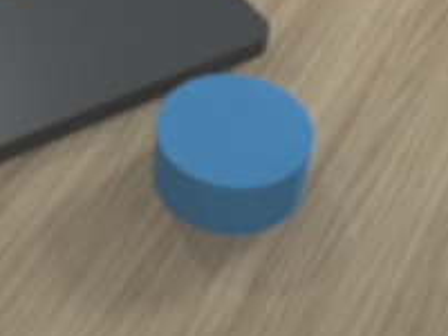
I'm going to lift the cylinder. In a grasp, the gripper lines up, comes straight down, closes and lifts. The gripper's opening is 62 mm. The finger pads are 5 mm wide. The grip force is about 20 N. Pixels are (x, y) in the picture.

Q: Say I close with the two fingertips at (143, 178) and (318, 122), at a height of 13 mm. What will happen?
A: It's held firmly, and lifts cleanly.
